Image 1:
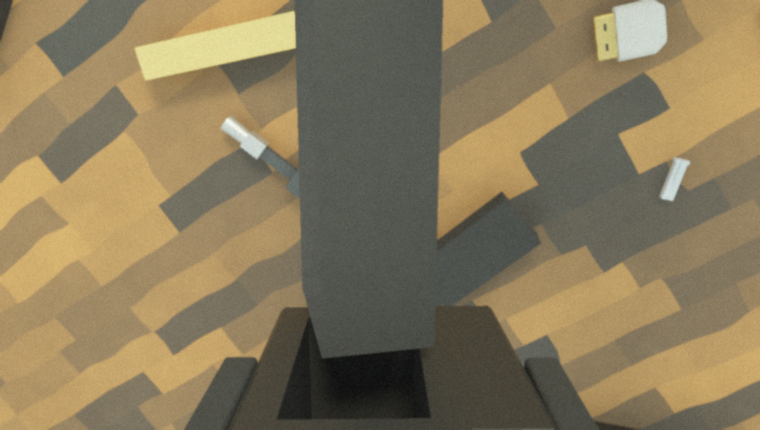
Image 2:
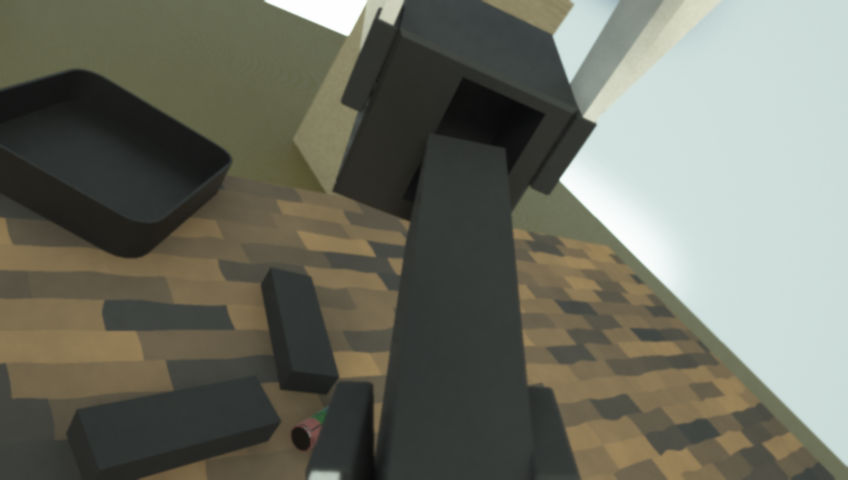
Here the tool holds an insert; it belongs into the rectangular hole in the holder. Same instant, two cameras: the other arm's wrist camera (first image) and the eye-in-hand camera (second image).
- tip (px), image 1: (359, 313)
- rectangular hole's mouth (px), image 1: (358, 358)
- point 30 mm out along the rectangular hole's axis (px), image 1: (355, 209)
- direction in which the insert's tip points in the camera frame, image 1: [0.00, 0.98, 0.21]
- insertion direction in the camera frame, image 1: [0.01, 0.98, 0.21]
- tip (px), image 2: (452, 198)
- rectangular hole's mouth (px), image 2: (469, 158)
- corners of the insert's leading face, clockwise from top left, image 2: (429, 132), (505, 148), (472, 256), (405, 243)
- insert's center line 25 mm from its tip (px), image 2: (449, 251)
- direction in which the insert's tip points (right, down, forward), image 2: [0.06, -0.59, 0.80]
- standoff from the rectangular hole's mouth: 4.6 mm
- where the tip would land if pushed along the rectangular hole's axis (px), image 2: (452, 190)
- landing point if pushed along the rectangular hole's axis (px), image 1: (359, 333)

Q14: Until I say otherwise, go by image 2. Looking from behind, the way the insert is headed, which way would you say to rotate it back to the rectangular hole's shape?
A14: Clockwise.

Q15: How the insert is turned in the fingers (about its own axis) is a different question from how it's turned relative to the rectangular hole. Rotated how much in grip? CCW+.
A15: -11°

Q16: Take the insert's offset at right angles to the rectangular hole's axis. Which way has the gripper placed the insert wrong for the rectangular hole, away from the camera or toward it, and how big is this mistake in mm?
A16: Away from the camera, 10.6 mm.

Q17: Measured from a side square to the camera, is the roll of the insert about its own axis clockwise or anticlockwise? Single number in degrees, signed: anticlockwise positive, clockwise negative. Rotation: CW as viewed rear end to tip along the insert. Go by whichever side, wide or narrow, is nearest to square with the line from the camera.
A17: -10

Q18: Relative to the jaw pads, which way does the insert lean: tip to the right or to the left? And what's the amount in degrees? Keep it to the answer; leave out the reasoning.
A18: 1° right
